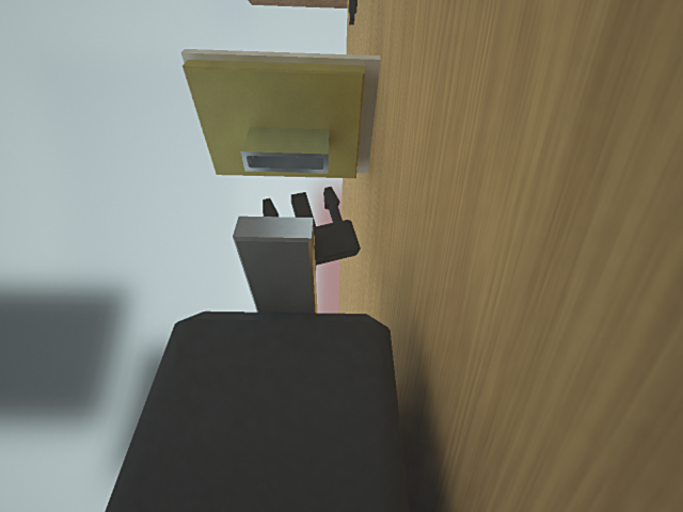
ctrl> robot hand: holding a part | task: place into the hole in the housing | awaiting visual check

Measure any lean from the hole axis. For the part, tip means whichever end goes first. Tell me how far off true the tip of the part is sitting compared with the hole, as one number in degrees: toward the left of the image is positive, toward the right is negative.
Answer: 22°
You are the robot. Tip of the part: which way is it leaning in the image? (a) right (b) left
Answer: b
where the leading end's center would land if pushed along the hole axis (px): (300, 175)
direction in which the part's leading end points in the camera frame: [-0.29, -0.92, 0.26]
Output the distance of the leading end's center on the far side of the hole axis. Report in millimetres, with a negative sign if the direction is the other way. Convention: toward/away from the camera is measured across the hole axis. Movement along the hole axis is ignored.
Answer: +5.1
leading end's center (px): (297, 195)
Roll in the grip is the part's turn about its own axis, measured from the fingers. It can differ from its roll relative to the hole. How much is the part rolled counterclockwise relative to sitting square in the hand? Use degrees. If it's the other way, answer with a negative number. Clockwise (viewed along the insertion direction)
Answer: 0
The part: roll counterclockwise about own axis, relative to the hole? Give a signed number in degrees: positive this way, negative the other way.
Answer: -4
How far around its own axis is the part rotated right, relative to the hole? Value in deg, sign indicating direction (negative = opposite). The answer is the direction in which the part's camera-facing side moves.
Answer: +4
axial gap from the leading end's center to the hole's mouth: 15.7 mm
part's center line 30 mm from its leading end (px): (315, 256)
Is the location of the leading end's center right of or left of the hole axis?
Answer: right
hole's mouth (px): (285, 162)
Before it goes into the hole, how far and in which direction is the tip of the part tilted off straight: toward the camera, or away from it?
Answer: 20° toward the camera
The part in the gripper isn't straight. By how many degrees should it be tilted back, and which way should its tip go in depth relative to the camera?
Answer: 20°, tip away from the camera
